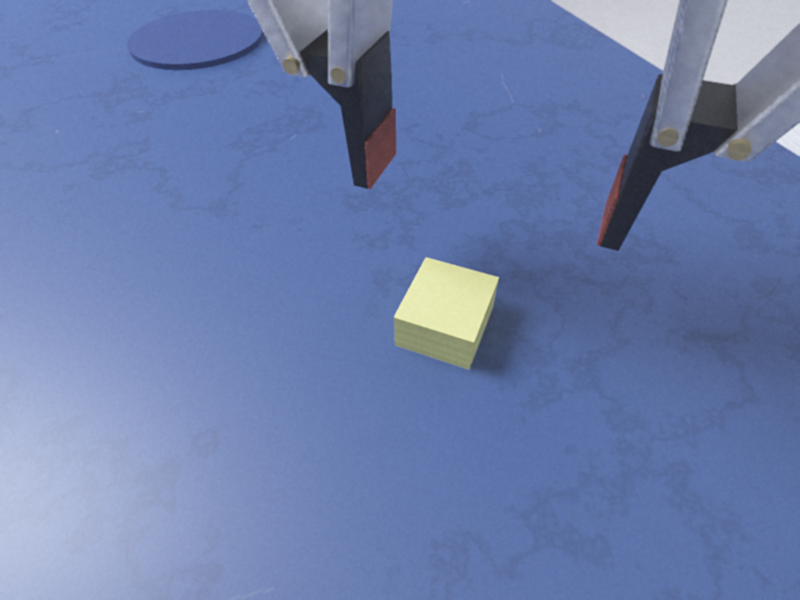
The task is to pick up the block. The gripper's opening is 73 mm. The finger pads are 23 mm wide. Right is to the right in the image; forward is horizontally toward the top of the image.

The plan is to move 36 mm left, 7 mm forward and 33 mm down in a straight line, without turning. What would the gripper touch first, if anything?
The block
